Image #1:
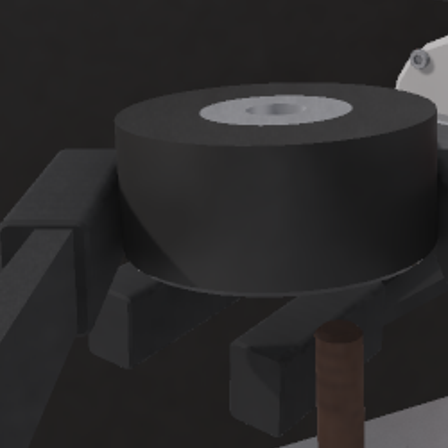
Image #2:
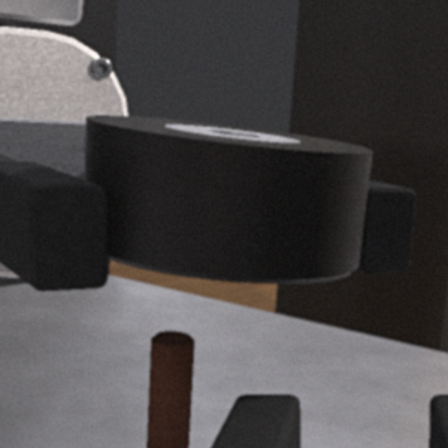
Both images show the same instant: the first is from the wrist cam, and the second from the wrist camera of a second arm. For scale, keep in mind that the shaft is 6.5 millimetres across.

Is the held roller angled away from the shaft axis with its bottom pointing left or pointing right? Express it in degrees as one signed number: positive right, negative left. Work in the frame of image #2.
-1
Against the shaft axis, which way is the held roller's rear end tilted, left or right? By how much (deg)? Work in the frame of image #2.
right, 1°
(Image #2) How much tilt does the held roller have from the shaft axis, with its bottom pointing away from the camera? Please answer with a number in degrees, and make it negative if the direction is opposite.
1
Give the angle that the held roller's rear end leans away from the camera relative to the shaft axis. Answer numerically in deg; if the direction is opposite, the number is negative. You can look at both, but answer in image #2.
-1
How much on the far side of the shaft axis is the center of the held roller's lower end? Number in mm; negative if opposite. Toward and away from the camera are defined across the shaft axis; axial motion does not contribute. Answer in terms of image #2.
3
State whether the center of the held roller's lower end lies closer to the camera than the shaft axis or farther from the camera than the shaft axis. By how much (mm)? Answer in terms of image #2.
farther, 3 mm
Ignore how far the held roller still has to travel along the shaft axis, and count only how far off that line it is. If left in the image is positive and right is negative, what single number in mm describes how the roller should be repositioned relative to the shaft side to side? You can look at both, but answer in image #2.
+7 mm
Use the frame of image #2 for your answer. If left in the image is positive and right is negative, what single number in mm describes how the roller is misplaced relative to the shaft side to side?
-7 mm
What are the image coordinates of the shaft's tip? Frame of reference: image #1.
(338, 327)
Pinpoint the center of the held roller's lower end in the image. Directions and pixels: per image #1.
(280, 240)
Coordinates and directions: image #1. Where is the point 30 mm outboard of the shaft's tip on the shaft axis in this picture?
(334, 111)
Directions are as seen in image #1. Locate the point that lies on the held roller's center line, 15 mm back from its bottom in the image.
(276, 130)
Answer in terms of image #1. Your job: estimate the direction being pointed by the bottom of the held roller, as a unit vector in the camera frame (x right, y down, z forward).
[0.03, 0.98, 0.19]
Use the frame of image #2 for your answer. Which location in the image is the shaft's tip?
(173, 334)
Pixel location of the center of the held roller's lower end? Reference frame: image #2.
(224, 253)
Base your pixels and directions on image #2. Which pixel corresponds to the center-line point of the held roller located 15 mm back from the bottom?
(232, 153)
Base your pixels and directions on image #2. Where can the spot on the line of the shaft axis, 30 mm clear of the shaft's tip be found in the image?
(183, 131)
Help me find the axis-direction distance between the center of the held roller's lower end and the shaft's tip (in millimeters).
13 mm
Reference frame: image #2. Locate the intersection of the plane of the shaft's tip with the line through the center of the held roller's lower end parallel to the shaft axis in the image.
(219, 332)
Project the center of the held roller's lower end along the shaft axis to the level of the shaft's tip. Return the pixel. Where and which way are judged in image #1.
(283, 328)
